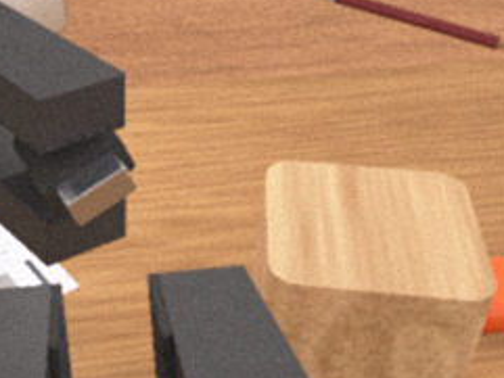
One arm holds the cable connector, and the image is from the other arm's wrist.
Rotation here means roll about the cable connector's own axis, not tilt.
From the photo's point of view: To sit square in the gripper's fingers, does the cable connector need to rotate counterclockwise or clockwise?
clockwise
